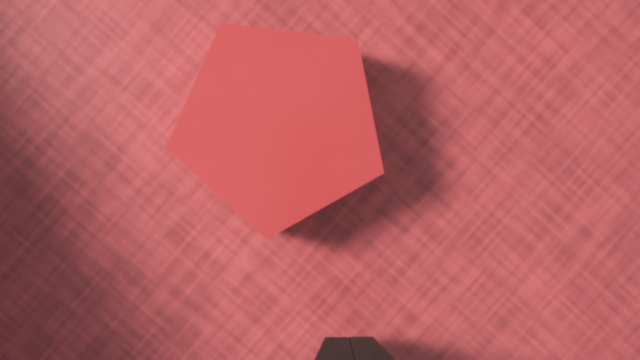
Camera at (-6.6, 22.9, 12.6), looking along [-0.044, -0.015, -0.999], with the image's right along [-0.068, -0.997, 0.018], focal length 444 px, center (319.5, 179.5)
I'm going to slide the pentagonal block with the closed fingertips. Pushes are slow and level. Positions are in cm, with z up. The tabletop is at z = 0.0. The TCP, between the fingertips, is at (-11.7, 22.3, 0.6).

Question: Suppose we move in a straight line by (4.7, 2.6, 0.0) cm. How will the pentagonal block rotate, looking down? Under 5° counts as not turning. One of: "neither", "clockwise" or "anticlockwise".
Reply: clockwise
